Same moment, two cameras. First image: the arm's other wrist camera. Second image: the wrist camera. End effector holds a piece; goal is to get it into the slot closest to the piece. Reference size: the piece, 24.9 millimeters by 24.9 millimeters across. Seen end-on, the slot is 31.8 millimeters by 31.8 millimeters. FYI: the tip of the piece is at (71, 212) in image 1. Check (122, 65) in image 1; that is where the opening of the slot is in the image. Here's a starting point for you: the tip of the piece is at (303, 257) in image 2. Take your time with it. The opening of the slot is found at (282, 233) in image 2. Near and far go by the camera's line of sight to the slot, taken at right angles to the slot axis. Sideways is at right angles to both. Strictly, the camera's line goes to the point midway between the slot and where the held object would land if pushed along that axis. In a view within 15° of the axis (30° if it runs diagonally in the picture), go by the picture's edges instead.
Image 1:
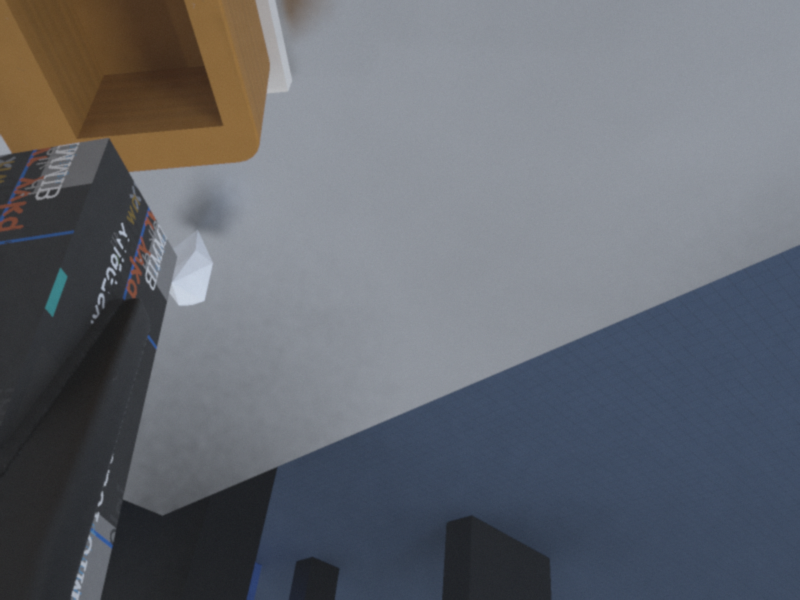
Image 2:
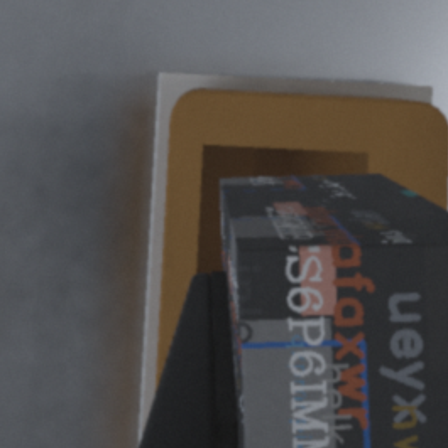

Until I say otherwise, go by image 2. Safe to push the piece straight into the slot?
Not yet. Turn the piece 5 degrees clockwise, as seen from its back end. Then slide it straight in.
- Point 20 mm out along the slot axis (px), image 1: (97, 125)
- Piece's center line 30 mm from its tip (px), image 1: (11, 366)
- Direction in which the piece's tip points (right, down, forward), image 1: [-0.05, -0.76, 0.65]
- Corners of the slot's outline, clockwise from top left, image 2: (202, 144), (369, 152), (362, 323), (194, 314)
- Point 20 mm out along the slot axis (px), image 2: (291, 249)
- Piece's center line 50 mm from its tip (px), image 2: (345, 328)
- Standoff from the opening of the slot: 40.9 mm
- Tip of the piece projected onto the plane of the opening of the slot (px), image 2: (282, 222)
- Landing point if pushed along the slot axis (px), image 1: (125, 73)

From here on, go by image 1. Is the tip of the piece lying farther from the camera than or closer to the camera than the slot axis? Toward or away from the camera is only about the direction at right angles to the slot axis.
Farther

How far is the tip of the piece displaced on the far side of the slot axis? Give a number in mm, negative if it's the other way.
1.5
